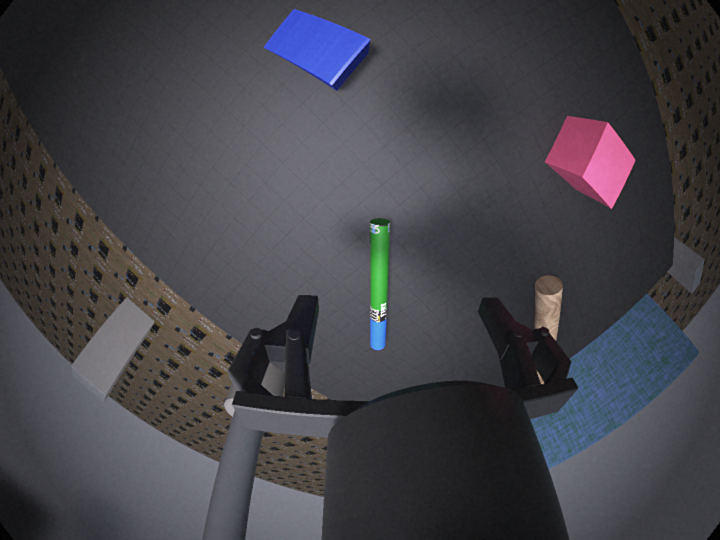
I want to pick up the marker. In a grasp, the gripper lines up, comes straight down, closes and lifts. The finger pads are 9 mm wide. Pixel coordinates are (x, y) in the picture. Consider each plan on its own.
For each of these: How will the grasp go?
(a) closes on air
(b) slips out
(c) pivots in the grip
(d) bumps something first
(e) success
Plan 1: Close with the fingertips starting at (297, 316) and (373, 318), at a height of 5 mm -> d
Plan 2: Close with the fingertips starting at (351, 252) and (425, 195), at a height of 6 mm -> b
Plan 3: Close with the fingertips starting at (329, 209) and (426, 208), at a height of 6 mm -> a
